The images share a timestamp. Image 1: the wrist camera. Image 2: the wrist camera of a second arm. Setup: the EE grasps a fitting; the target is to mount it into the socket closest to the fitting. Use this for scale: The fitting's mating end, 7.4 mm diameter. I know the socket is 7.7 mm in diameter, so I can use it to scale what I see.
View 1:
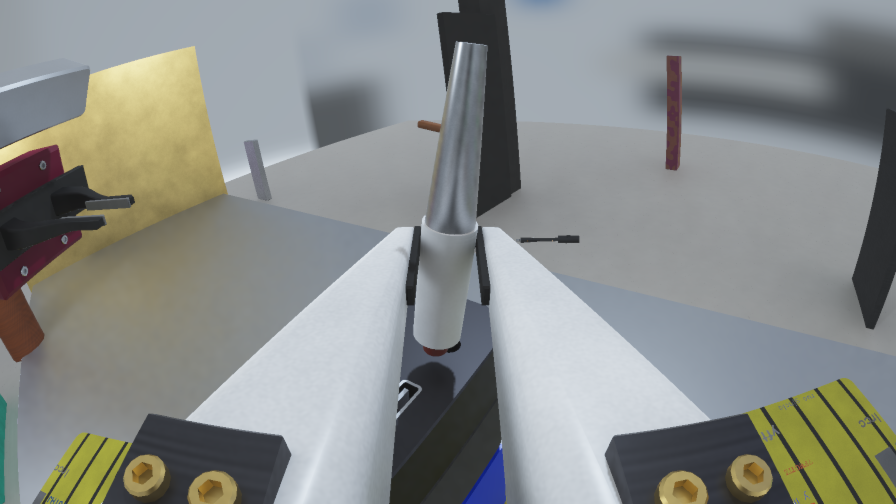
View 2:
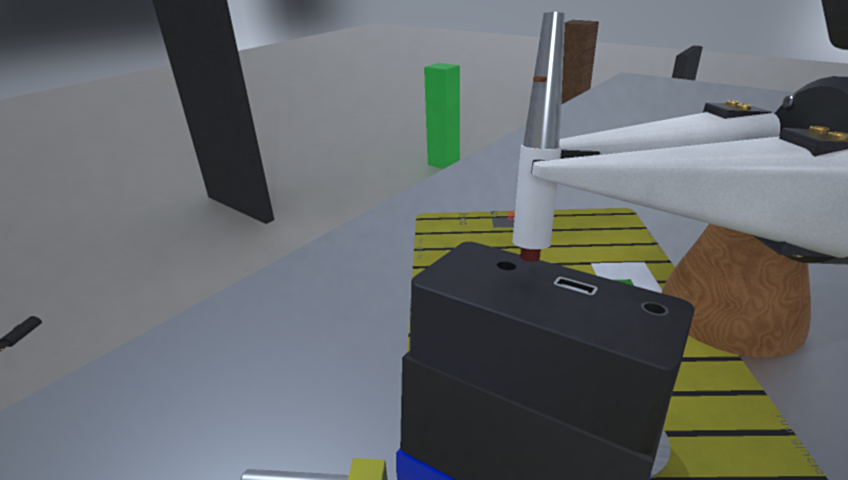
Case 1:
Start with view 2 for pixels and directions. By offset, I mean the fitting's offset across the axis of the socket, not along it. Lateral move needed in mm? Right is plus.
-8.4 mm
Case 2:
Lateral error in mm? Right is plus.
8.4 mm
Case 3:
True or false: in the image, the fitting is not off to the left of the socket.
True
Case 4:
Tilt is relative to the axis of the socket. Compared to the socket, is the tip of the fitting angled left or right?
Right.
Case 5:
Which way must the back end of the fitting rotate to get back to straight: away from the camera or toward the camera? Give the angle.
Toward the camera, 6°
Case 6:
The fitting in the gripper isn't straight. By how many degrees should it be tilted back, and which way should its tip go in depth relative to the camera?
6°, tip away from the camera
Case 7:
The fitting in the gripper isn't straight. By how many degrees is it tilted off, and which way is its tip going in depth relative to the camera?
6°, tip toward the camera
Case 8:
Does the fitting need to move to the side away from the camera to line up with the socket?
Yes
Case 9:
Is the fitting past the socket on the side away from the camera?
No
